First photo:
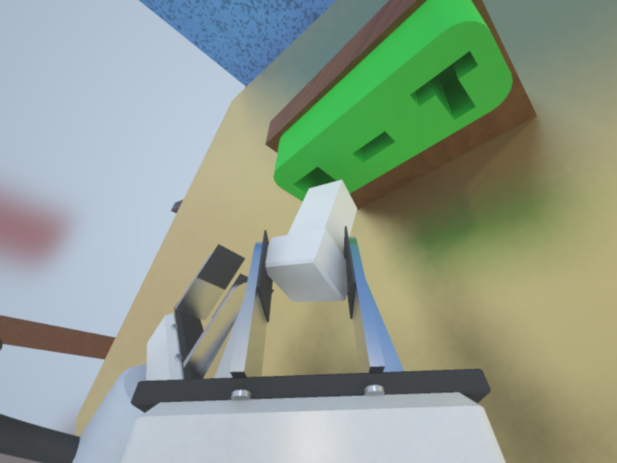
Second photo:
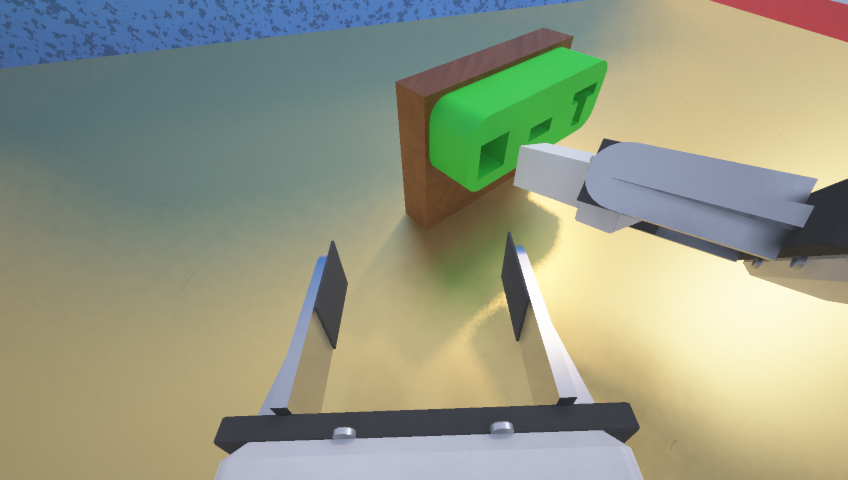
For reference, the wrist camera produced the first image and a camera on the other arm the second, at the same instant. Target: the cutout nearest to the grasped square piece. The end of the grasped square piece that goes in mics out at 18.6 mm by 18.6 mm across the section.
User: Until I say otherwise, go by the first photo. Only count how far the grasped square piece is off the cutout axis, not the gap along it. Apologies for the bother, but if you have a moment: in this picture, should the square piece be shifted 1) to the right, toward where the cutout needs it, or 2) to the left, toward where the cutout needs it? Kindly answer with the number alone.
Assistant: 2
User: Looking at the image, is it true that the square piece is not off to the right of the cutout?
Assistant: No
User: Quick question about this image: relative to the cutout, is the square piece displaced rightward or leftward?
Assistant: It's displaced rightward.
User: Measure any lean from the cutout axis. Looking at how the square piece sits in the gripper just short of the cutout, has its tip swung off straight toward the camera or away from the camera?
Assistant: Its tip has swung 9° away from the camera.
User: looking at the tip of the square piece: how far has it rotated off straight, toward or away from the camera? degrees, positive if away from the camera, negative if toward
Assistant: +9°
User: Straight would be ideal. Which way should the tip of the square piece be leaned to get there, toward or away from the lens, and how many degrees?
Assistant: Toward the lens, 9°
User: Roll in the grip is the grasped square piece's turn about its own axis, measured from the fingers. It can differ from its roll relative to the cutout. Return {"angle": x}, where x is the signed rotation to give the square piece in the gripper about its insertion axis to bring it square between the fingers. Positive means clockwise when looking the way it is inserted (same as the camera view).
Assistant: {"angle": 27}
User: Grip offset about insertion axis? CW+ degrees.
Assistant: -27°
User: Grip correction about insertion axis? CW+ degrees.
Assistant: +27°
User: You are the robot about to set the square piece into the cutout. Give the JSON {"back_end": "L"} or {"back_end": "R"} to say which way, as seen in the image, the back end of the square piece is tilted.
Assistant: {"back_end": "L"}
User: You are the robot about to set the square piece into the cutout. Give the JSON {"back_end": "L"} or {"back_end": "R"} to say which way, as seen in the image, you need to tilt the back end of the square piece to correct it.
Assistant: {"back_end": "R"}
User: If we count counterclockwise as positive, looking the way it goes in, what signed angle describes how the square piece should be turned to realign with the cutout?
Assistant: 16°
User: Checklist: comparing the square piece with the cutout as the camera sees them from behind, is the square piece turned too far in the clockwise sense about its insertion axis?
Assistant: Yes
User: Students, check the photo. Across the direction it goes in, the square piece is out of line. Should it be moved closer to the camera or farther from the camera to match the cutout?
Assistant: Farther
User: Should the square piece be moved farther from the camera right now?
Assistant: Yes
